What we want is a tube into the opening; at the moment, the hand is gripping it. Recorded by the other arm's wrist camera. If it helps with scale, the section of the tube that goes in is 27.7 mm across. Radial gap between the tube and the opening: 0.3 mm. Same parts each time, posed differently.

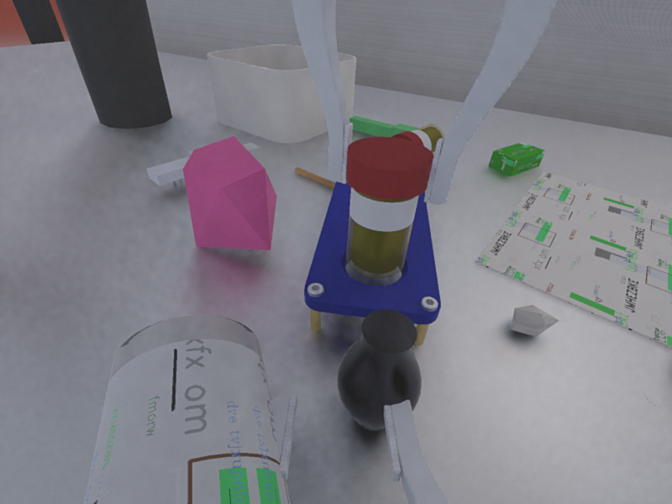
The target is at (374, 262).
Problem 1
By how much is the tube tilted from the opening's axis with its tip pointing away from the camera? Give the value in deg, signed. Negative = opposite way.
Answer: 0
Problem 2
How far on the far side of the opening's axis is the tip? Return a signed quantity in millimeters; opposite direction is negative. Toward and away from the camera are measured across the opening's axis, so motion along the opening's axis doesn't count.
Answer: 0
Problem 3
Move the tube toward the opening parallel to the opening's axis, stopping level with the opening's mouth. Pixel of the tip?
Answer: (374, 262)

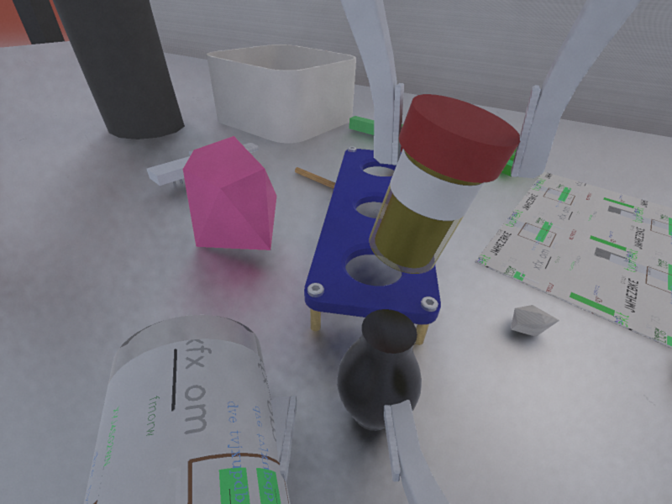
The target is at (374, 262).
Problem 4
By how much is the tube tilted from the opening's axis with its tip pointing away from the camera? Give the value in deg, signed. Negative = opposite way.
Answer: 2
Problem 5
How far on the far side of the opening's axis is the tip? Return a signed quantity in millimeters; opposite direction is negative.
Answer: -18
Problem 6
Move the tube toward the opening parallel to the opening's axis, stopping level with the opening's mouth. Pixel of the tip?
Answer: (393, 292)

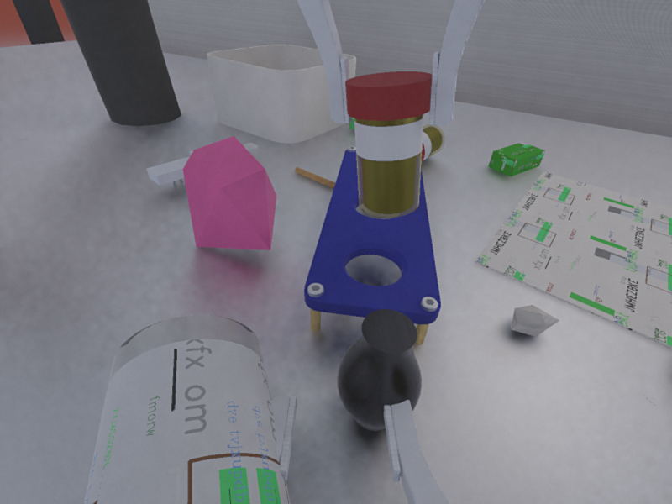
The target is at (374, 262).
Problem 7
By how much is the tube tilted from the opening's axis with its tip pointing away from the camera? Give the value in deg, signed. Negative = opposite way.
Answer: -2
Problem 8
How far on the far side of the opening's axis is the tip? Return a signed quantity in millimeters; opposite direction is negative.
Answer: 14
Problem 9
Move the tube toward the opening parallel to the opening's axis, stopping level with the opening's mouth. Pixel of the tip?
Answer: (382, 246)

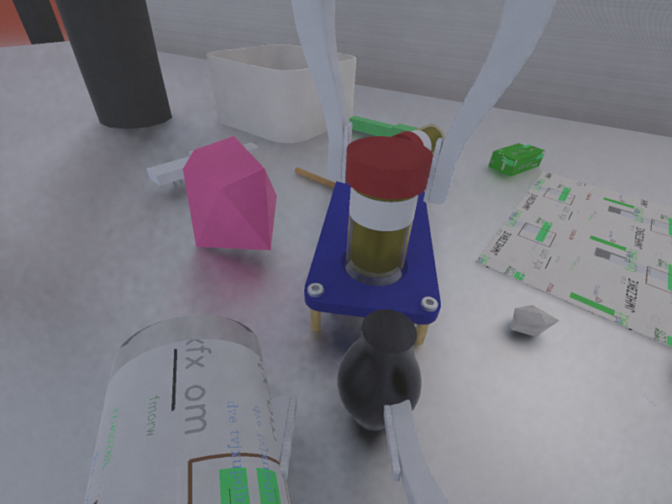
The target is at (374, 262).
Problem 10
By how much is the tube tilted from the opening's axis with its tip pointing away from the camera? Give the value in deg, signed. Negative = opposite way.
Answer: 0
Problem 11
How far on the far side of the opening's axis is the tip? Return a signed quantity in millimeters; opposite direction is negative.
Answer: 0
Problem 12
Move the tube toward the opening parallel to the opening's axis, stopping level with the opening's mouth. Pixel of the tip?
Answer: (374, 262)
